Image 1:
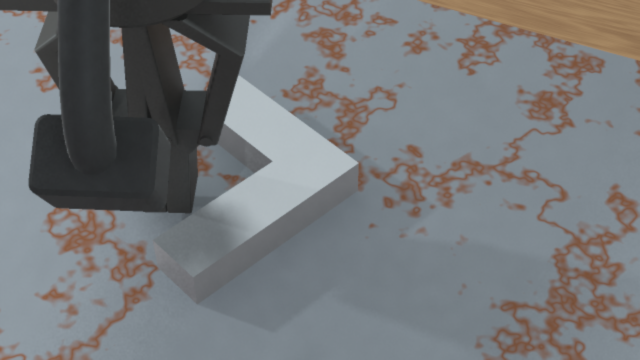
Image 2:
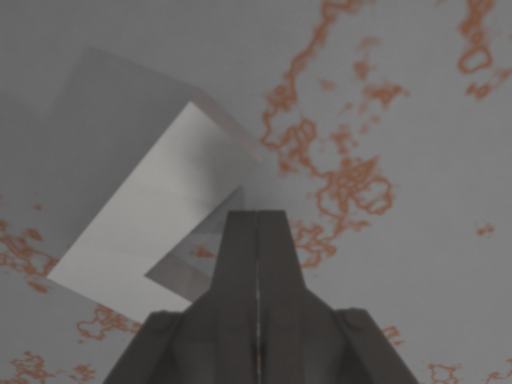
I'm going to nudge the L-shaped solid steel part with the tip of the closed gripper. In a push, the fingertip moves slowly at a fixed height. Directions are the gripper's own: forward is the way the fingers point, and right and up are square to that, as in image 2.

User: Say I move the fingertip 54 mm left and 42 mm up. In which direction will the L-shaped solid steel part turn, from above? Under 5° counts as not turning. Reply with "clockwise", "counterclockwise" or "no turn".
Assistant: counterclockwise

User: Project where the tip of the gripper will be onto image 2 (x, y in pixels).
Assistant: [69, 126]
